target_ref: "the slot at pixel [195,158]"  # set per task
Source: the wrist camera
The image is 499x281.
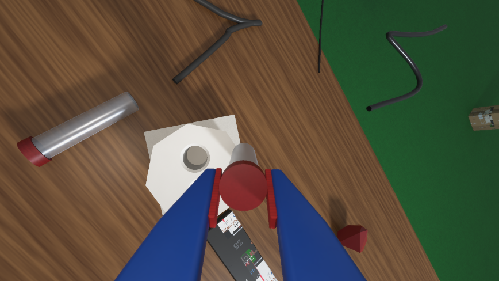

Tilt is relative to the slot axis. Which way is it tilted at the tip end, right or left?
right

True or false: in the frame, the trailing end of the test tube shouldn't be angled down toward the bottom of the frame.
True

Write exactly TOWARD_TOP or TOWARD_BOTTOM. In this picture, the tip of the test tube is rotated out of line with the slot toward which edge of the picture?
TOWARD_TOP

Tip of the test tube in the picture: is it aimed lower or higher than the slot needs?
higher

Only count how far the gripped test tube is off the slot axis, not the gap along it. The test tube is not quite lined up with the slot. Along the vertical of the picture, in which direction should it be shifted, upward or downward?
Downward

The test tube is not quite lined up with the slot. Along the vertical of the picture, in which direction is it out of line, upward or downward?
Upward

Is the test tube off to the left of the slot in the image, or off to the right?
It's off to the right.
